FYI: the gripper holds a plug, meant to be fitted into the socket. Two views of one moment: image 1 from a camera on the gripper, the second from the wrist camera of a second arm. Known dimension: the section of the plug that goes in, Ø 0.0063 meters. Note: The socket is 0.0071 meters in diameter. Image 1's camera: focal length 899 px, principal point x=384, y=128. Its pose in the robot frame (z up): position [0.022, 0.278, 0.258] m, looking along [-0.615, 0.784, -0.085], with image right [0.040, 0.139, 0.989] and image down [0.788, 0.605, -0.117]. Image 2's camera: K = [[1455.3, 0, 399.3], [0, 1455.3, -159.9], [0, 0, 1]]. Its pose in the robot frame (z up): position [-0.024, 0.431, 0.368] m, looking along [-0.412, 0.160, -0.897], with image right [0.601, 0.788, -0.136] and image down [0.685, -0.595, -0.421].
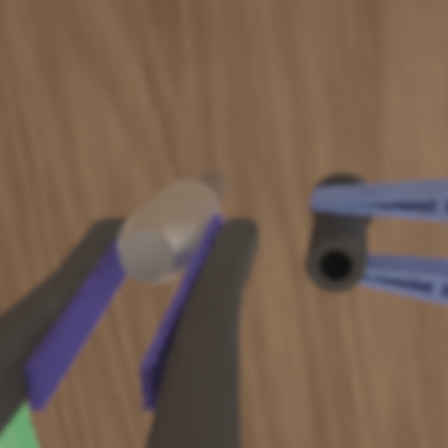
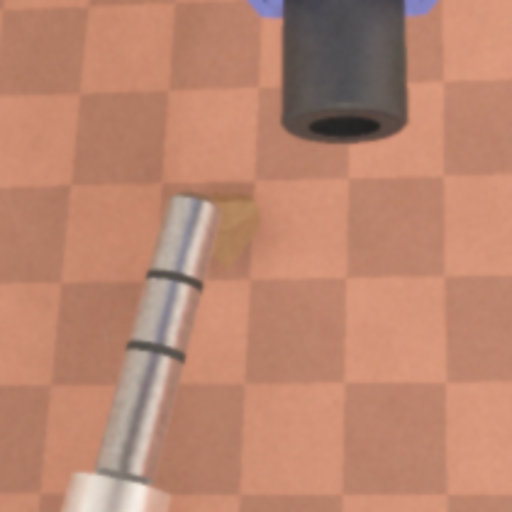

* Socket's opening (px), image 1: x=335, y=265
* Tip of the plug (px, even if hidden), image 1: x=212, y=184
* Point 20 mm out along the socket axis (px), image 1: x=330, y=314
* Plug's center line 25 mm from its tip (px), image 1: x=192, y=206
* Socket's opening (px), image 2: x=344, y=126
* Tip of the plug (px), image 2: x=196, y=198
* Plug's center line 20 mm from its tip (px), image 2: x=148, y=383
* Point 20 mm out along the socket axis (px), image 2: x=346, y=340
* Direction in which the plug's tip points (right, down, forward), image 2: [0.18, -0.84, 0.51]
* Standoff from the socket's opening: 0.6 mm
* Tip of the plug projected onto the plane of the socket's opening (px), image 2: x=196, y=193
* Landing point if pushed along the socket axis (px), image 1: x=213, y=183

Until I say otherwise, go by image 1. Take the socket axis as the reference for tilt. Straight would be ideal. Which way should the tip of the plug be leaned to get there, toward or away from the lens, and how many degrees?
Toward the lens, 12°

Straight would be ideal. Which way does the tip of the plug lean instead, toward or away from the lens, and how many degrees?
Away from the lens, 12°

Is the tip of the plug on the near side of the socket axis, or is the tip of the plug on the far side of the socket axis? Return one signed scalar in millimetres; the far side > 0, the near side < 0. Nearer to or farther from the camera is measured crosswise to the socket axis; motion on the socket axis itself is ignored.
-9.6

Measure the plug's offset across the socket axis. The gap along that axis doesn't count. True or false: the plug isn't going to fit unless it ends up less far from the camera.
False

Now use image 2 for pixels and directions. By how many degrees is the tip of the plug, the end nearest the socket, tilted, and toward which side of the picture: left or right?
12° to the right
